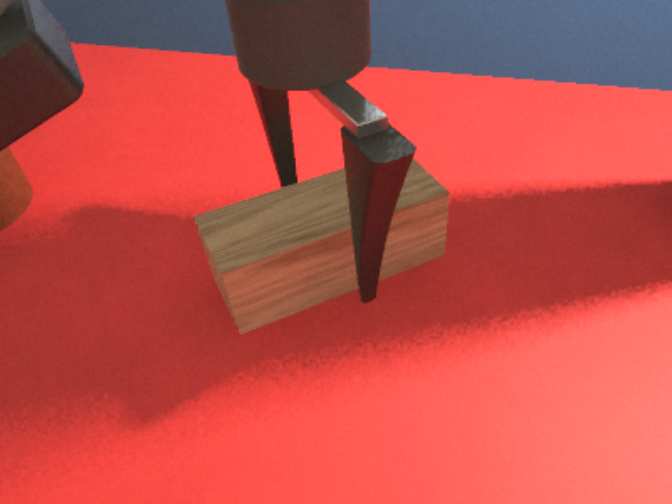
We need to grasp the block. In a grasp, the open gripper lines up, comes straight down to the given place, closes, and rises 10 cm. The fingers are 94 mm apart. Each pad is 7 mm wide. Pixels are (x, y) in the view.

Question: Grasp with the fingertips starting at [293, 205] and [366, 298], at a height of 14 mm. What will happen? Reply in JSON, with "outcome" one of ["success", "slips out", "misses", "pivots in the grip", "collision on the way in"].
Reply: {"outcome": "success"}
